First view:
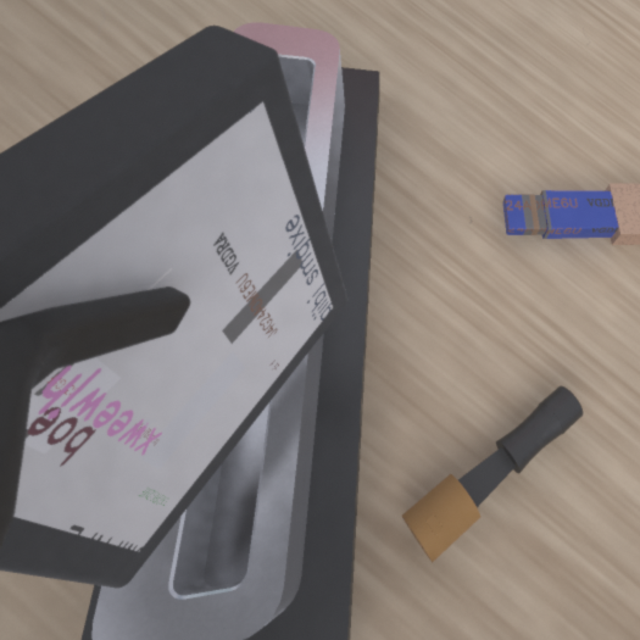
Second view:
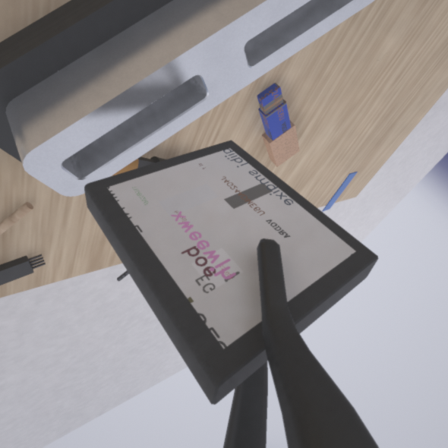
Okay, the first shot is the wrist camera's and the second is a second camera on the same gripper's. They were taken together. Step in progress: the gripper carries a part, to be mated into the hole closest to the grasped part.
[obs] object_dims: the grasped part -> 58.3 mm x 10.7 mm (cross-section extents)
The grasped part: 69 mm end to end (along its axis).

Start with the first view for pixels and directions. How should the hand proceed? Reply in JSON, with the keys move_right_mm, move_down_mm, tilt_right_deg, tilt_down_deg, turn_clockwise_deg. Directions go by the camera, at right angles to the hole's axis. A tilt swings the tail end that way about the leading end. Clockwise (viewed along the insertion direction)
{"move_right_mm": -3.9, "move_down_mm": 0.8, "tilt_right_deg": 6, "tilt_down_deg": 7, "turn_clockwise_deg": -31}

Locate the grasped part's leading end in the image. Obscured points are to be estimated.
(233, 407)

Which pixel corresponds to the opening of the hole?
(233, 428)

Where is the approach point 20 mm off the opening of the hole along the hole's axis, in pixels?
(210, 412)

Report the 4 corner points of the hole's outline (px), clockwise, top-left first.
(224, 299), (282, 298), (244, 585), (169, 598)

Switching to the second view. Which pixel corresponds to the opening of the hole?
(139, 128)

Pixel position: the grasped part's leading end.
(167, 170)

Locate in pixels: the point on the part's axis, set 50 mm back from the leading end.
(259, 267)

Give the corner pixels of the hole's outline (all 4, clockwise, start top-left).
(59, 164), (199, 73), (209, 96), (81, 181)

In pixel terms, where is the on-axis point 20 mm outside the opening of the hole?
(161, 162)

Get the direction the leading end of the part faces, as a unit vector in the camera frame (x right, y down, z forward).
[-0.62, -0.54, 0.56]

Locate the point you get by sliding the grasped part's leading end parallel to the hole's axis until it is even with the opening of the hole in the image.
(144, 133)

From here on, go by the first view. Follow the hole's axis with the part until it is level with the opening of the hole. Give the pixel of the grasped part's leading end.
(254, 425)
